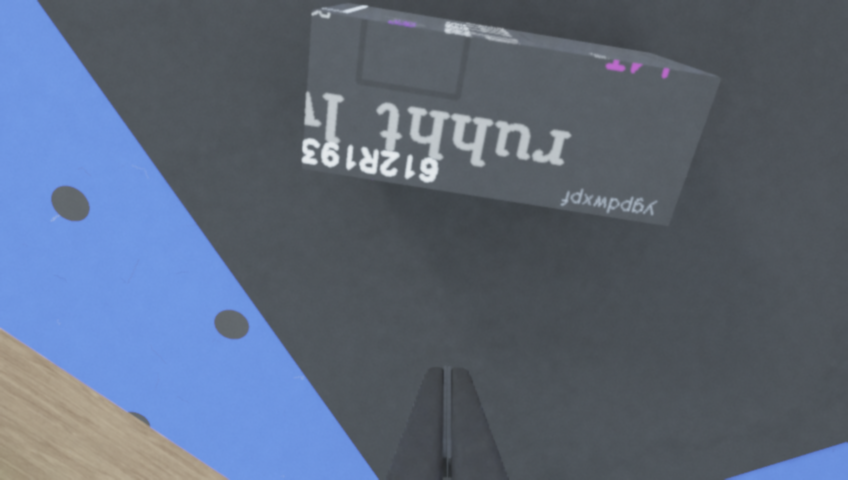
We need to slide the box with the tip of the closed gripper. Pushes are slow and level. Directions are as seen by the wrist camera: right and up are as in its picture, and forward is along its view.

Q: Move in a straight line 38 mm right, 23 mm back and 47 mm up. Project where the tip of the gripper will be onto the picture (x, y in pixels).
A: [649, 159]

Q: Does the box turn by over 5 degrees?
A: Yes.
